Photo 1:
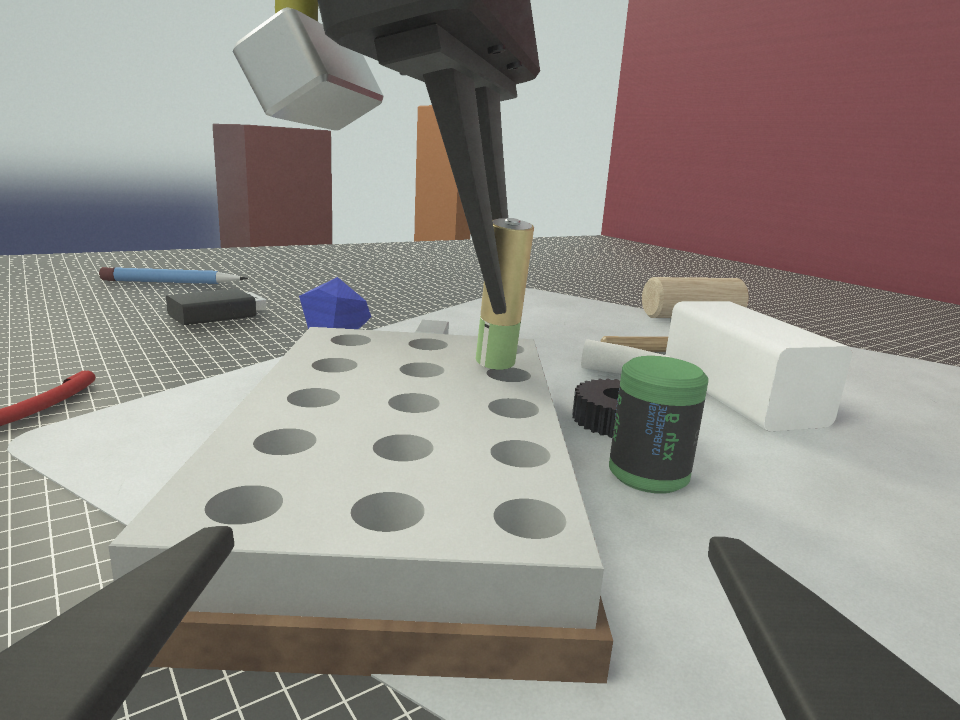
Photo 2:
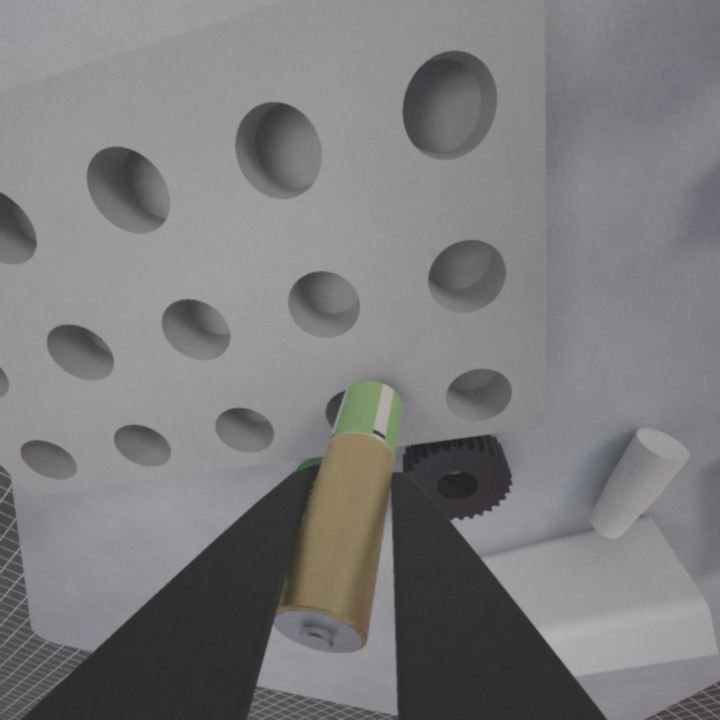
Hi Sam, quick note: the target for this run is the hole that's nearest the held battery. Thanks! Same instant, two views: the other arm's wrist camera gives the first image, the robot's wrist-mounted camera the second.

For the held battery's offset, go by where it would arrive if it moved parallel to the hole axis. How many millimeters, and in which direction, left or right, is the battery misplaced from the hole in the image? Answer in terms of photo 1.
5.1 mm, left
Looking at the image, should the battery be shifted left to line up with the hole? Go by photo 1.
No
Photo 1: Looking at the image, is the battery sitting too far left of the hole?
Yes
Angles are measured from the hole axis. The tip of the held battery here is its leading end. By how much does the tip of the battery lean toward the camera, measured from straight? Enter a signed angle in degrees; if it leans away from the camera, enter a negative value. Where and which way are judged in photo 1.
-8.3°
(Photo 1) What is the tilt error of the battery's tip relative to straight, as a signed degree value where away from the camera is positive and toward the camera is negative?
+8.3°
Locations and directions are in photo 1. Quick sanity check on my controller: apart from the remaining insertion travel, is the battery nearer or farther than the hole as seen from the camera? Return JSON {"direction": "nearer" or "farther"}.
{"direction": "farther"}
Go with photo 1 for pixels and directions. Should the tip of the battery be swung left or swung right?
It should be swung right.
